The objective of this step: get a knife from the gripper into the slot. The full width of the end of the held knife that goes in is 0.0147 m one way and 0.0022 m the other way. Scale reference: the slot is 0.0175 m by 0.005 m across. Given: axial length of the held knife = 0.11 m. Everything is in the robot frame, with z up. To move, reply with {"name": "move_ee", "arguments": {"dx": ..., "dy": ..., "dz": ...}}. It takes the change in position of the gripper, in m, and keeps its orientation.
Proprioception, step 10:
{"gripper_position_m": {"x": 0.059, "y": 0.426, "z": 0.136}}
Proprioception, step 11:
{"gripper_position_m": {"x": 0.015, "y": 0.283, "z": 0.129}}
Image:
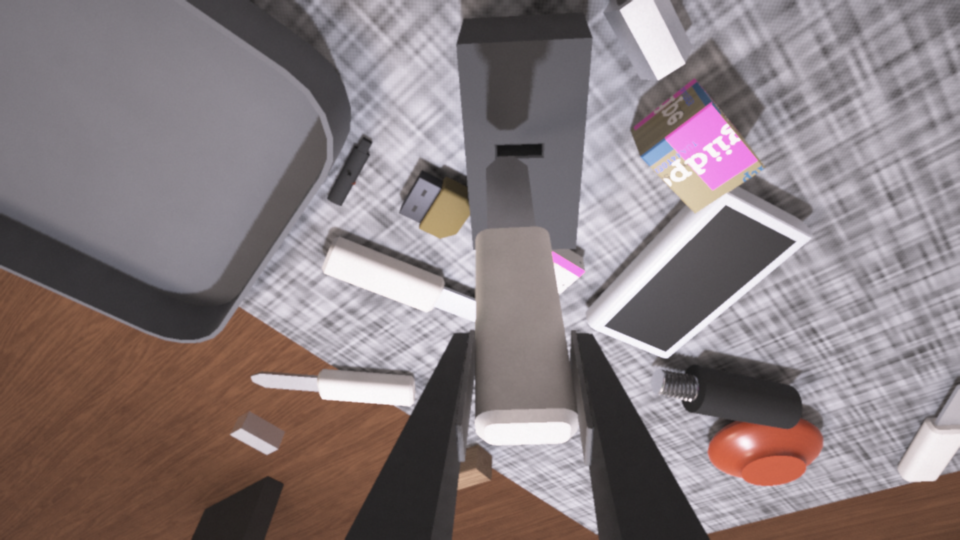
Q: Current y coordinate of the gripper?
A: 0.283
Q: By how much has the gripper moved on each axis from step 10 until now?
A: {"x": -0.044, "y": -0.143, "z": -0.007}
